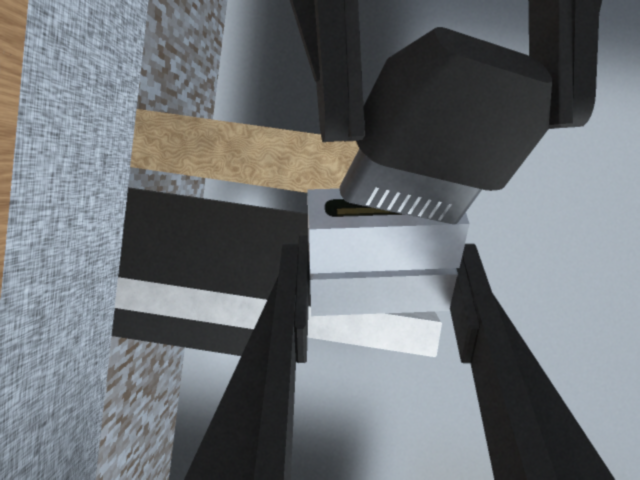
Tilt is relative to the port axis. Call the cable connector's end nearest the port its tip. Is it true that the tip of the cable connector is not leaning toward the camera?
No
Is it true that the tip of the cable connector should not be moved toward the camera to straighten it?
Yes
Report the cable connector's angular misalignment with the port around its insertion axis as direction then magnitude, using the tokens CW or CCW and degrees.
CCW 3
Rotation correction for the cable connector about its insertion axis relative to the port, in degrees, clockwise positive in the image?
+3
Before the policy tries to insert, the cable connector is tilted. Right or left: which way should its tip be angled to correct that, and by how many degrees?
Right, 21 degrees
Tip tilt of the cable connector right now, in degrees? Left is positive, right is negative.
+21°
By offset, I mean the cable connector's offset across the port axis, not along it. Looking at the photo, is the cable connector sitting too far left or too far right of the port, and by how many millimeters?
Too far right, 2.1 mm
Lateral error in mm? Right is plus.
2.1 mm
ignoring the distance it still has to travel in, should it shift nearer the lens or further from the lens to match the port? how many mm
further from the lens, 5.5 mm
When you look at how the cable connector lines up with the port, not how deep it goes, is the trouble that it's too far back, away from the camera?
No
